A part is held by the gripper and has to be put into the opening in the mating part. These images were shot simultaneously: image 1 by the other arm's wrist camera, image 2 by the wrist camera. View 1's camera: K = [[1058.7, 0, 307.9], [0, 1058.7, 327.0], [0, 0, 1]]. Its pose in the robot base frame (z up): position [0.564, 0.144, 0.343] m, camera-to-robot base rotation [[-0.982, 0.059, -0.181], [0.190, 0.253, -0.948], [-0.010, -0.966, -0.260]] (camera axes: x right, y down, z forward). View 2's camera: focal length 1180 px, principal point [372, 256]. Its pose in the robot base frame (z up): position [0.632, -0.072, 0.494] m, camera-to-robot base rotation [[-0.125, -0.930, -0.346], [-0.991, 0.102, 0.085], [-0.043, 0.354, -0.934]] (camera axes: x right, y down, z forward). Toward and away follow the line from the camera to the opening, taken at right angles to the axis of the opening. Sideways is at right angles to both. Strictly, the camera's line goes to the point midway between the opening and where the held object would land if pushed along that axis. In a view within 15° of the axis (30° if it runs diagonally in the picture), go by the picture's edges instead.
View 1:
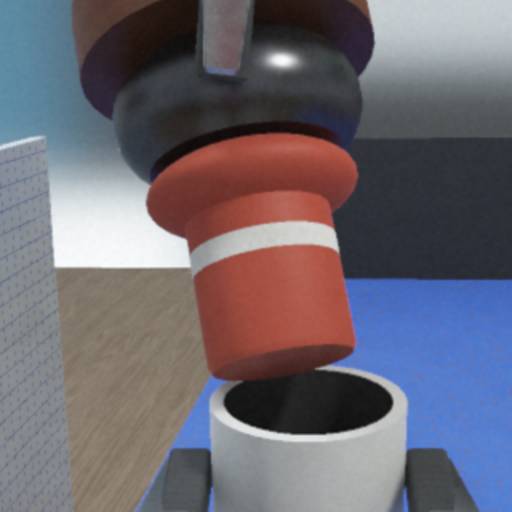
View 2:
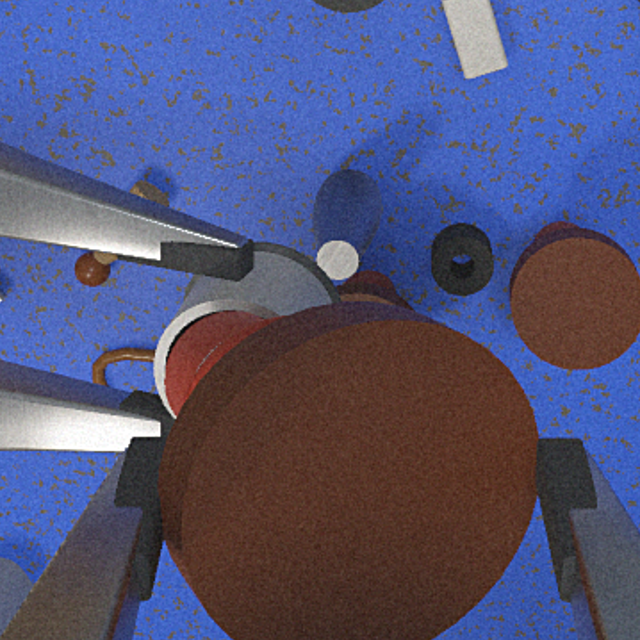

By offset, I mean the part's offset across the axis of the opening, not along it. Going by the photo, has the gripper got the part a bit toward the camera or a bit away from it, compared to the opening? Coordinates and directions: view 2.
A bit toward the camera, 3.7 mm.

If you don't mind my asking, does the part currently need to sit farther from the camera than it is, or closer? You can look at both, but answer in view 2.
farther

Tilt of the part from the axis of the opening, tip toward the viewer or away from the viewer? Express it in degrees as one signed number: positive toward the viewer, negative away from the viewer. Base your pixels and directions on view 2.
-23

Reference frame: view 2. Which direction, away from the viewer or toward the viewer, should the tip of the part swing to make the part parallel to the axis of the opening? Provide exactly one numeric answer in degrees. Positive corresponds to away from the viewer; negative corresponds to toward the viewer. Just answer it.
-23

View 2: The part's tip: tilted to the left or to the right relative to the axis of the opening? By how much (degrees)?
Left, 24°

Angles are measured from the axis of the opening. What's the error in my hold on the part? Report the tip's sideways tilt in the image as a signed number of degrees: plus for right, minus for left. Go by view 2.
-24°
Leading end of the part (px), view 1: [283, 363]
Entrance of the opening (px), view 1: [308, 399]
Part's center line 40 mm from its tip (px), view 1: [243, 142]
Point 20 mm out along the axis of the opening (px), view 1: [308, 286]
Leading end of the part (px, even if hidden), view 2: [226, 373]
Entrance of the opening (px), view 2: [235, 376]
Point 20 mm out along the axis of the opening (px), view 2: [211, 425]
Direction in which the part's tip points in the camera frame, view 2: [-0.43, -0.18, 0.88]
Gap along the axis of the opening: 6.7 mm
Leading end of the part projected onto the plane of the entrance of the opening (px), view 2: [234, 357]
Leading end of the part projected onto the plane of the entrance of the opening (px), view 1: [283, 400]
